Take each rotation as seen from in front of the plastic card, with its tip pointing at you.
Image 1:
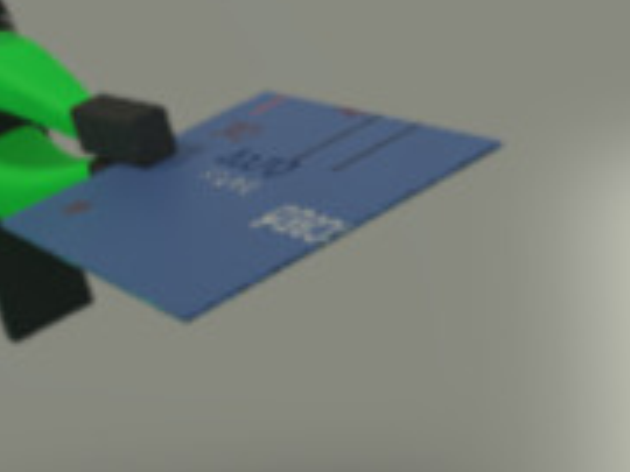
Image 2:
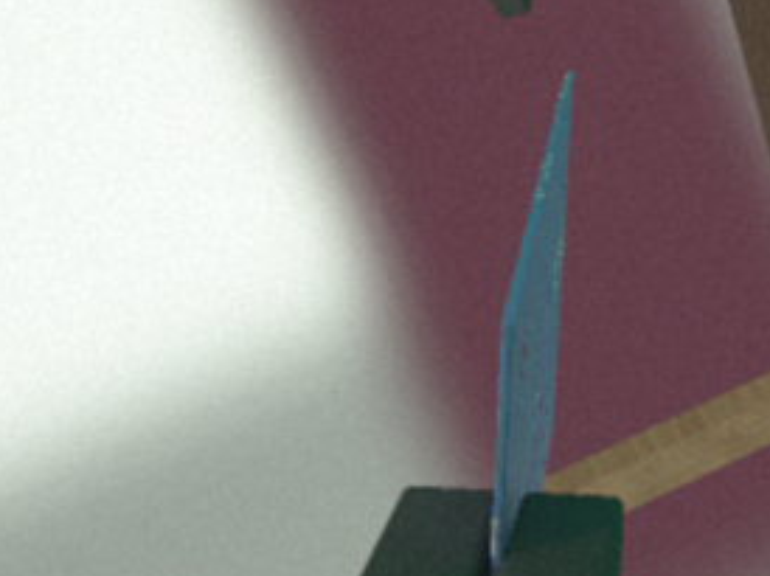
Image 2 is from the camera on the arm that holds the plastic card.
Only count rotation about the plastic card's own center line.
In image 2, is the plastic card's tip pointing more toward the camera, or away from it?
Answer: Away
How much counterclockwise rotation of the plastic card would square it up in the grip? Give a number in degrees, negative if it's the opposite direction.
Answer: -2.3
